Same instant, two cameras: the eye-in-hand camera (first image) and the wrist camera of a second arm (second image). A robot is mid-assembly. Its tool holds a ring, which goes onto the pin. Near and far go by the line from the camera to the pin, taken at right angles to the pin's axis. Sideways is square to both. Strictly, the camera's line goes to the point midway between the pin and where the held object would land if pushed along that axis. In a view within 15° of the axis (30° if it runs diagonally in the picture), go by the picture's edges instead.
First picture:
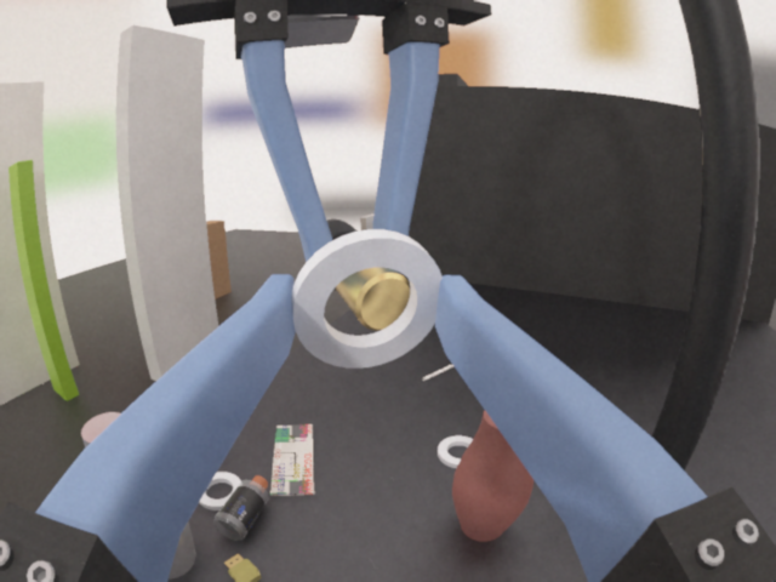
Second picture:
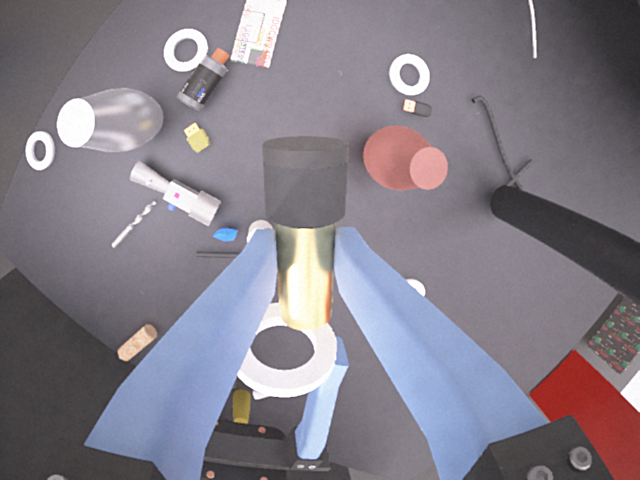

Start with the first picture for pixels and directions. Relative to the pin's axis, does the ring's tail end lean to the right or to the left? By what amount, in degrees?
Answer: Left, 10°
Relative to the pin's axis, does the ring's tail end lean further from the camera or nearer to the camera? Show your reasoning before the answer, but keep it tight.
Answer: Leading end at [366, 299]
10 mm back along its center line: [375, 317]
If it were straight, that would be at [378, 312]
The difference has a component of 2.1 px further from the camera
At about 2.9 px/mm, that's 2.1 / 2.9 = 0.7 mm
Its tail end leans asin(0.7 / 10) = 4° that way, so its leading end points nearer to the camera
So: Further
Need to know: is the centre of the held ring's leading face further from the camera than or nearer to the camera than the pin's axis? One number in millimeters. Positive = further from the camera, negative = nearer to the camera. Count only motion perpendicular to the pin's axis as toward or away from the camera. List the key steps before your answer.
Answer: The first picture: leading end at [366, 299], pin at [387, 304]
The second picture: leading end at [283, 341], pin at [305, 315]
Let g be the gap along the axis, d the offset away from the first picture's camera, and s the offset to the right in the first picture
s ≈ -3.7 mm
In the first picture it looks -5.7 mm out along the axis: 0.56 g + 0.83 d + 0.02 s = -5.7
In the second picture it looks 11.2 mm out along the axis: 0.77 g - 0.53 d + 0.36 s = 11.2
Solving: g = 7.9 mm, d = -12.1 mm
So: -12.1
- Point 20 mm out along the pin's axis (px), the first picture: [413, 331]
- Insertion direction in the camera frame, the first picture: [-0.39, -0.37, 0.84]
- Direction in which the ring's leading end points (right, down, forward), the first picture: [-0.30, -0.53, 0.80]
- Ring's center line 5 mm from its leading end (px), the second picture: [282, 348]
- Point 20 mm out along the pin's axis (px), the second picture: [306, 348]
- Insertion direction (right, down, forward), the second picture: [0.02, -0.90, -0.44]
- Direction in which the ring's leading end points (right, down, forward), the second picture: [0.13, -0.81, -0.57]
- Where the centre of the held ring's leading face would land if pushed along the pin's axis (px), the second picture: [281, 328]
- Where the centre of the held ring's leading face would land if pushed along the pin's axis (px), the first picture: [358, 289]
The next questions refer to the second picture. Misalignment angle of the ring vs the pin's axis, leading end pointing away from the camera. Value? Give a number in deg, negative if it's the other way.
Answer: -9
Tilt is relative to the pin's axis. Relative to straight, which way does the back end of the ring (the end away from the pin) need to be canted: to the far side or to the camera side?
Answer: Camera side
